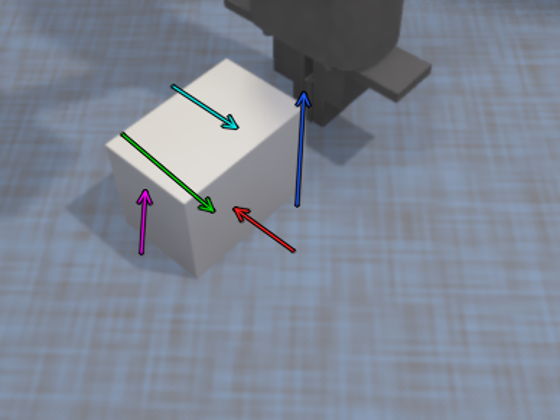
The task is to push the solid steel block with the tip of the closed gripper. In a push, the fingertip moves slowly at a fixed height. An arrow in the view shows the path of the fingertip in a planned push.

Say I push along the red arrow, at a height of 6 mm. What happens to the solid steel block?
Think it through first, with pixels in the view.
The push goes from (293, 250) to (235, 209).
In the view, it goes mostly left.
The center of mass is at (212, 166). Projected to the push's height, it's at (215, 194).
The push's line passes through the center of mass.
Pushing left, through the center of mass, slides it with almost no turn.
Answer: It slides along with almost no turn.
